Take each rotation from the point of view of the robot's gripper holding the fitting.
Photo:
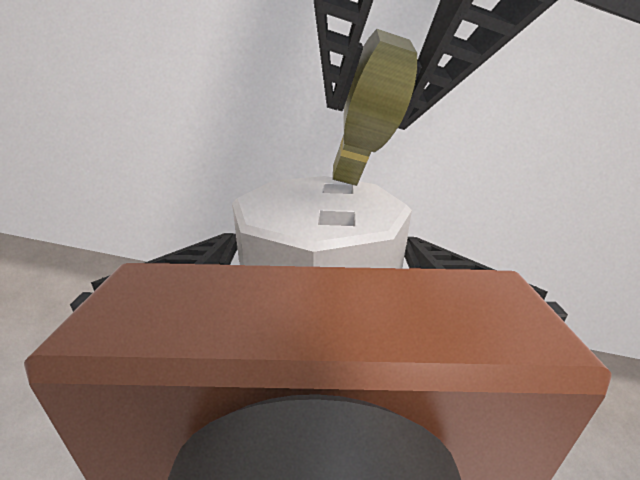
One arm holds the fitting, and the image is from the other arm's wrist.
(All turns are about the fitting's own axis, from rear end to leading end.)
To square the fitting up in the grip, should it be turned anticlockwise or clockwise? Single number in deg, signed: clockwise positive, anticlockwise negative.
0
